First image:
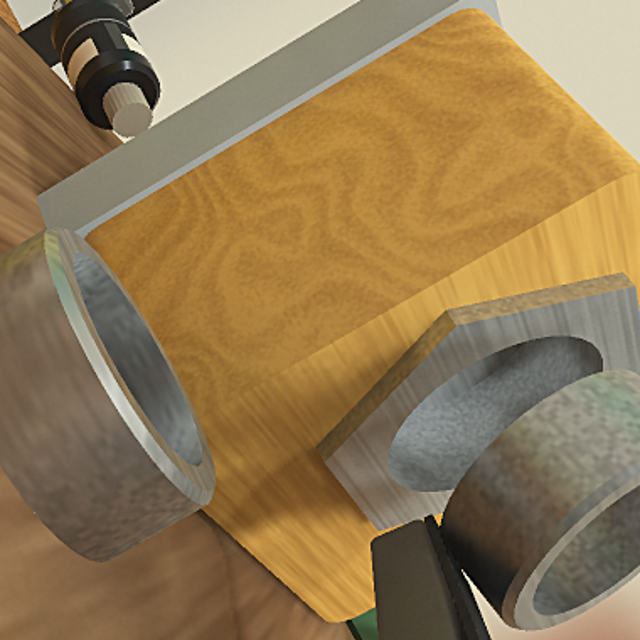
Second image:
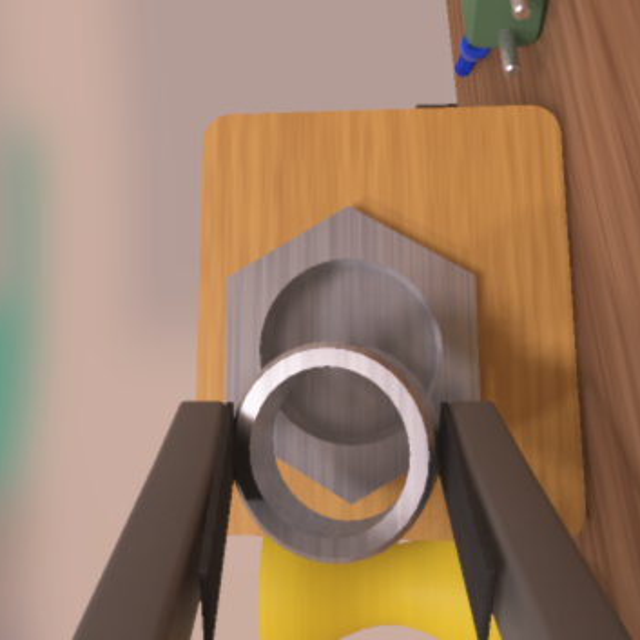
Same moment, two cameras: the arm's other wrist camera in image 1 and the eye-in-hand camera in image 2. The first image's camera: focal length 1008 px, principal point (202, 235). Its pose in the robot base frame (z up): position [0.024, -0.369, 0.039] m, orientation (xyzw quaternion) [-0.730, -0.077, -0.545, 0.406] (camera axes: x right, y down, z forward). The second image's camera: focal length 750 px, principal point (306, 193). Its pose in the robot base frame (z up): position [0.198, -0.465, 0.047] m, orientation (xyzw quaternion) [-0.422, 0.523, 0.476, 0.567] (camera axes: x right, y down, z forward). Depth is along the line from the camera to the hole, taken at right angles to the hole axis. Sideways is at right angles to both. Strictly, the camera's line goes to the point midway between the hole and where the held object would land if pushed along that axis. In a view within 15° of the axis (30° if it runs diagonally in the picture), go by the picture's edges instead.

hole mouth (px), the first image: (496, 418)
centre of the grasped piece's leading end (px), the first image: (544, 466)
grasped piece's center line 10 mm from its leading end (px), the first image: (591, 516)
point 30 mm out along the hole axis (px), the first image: (595, 565)
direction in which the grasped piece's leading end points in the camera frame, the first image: [-0.46, -0.58, 0.67]
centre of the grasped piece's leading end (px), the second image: (344, 440)
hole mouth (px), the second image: (349, 349)
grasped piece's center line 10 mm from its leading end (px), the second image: (333, 446)
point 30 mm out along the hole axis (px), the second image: (343, 351)
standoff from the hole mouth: 20 mm
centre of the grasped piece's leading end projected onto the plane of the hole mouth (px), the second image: (348, 429)
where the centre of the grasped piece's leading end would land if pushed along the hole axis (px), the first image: (479, 371)
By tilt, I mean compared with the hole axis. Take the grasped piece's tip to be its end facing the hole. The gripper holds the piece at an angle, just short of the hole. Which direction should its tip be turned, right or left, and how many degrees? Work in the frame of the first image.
Right, 9 degrees
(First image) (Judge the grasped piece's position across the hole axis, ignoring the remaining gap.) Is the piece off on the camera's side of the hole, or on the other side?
the camera's side
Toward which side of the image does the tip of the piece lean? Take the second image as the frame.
Right
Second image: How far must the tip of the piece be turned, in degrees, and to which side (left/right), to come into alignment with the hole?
9 degrees, left
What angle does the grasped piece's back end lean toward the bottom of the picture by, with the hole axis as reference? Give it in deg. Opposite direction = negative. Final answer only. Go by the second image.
-1
